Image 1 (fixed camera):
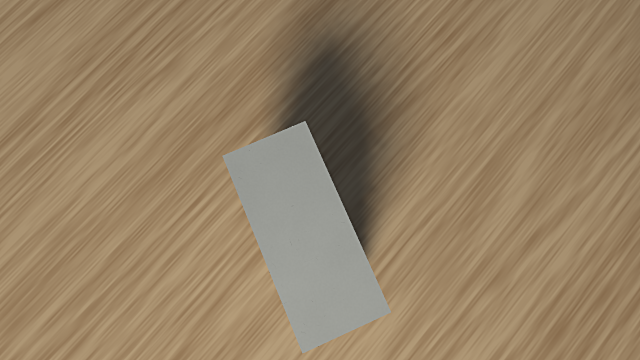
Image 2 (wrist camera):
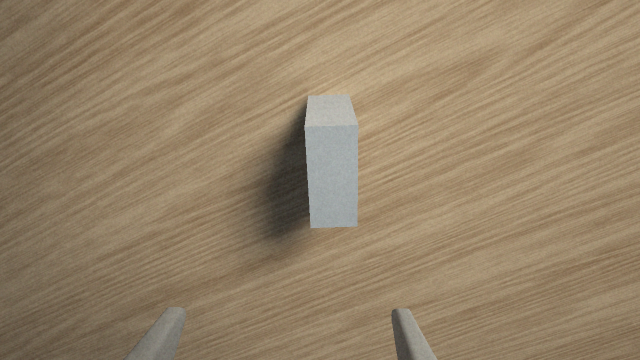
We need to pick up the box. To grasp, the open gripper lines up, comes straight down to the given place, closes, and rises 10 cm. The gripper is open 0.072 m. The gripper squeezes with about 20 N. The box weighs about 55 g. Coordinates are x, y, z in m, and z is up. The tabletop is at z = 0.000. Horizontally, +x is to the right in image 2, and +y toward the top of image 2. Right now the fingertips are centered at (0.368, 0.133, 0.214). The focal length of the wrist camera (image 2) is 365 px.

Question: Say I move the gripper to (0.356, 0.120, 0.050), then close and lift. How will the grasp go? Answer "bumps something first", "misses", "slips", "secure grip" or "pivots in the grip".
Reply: bumps something first
